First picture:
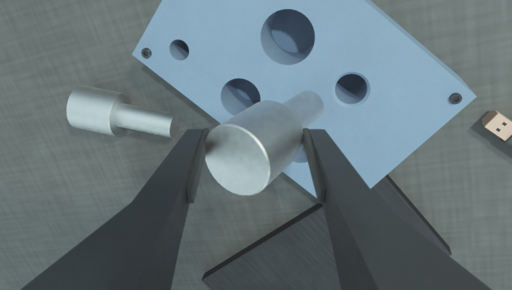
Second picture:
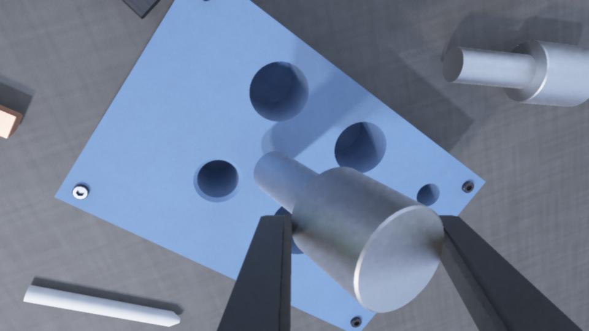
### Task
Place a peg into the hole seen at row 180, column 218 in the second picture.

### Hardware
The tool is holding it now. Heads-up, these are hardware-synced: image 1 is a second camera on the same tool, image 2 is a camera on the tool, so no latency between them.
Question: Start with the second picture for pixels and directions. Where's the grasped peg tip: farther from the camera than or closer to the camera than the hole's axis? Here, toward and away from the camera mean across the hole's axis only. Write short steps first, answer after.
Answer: The second picture: tip at (272, 171), hole at (218, 180)
The first picture: tip at (309, 105), hole at (350, 90)
Let g be the gap along the axis, d the offset away from the second picture's camera, and s the offset to the right in the second picture
s ≈ 17.1 mm
In the second picture it looks -0.4 mm out along the axis: 0.4 g + 0.91 d - 0.14 s = -0.4
In the first picture it looks 6.3 mm out along the axis: 0.3 g - 0.95 d + 0.13 s = 6.3
Solving: g = 8.6 mm, d = -1.6 mm
Answer: Closer
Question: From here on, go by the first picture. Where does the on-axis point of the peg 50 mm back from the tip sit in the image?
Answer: (245, 153)
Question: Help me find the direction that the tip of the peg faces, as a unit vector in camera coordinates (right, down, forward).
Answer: [0.51, -0.38, 0.78]
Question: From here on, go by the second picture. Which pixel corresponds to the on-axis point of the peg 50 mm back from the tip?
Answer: (382, 247)
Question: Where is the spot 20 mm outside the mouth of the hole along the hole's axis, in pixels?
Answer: (222, 208)
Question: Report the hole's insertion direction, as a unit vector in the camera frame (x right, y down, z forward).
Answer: [-0.22, -0.36, 0.91]
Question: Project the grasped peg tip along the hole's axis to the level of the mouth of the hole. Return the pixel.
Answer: (268, 161)
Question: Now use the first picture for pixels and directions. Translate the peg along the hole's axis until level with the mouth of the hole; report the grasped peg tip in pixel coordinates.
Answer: (311, 99)
